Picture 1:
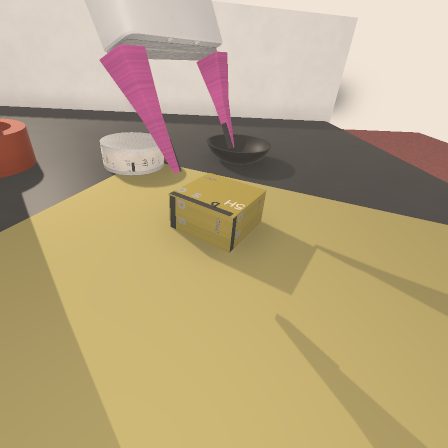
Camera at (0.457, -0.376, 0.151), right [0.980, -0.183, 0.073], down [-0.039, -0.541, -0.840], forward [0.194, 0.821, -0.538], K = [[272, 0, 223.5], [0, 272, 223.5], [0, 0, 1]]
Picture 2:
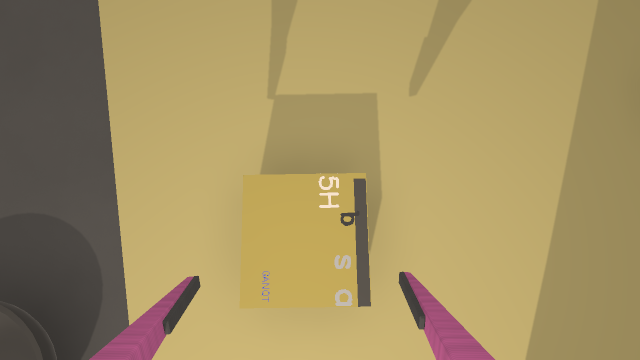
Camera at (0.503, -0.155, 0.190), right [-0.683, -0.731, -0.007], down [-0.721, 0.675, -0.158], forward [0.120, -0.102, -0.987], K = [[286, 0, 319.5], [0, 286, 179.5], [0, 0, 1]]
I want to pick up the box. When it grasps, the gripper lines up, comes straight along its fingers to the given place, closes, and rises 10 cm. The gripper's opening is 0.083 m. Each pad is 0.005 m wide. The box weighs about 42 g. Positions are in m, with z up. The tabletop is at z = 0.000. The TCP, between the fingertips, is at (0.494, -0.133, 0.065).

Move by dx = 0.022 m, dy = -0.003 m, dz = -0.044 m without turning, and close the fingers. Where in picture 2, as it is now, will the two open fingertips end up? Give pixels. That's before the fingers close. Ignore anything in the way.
(212, 234) and (355, 231)

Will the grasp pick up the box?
No.
